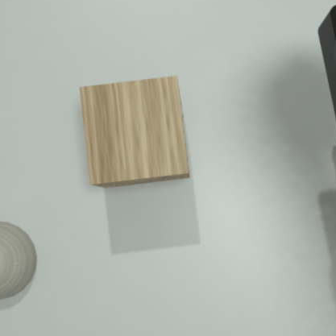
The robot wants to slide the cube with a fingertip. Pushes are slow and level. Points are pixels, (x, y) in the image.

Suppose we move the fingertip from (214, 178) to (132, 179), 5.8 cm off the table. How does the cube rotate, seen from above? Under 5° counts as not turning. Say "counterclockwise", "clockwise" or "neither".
clockwise
